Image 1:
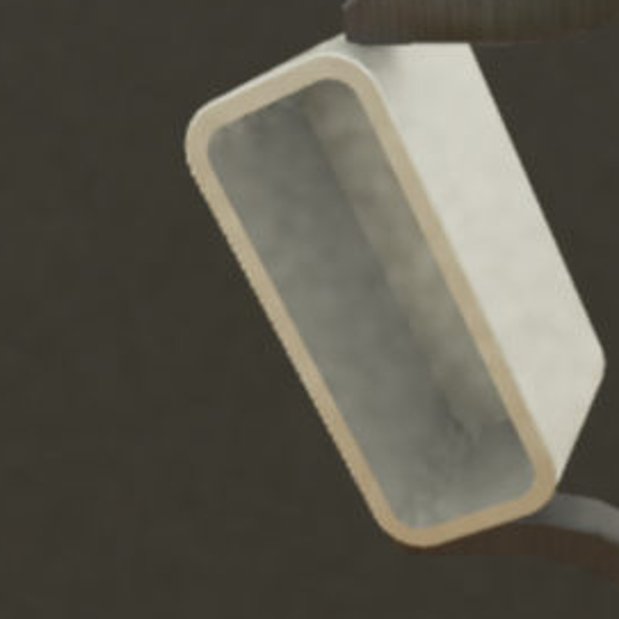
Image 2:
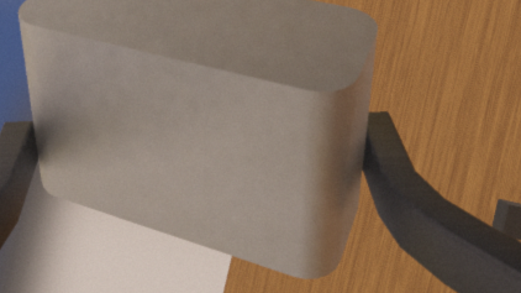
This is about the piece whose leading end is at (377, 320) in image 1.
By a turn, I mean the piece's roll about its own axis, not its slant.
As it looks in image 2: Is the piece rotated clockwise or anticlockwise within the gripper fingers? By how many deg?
23 deg clockwise

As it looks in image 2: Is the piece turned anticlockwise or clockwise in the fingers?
clockwise

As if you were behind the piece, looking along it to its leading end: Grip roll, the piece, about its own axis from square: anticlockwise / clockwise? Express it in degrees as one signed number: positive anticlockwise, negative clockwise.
-23
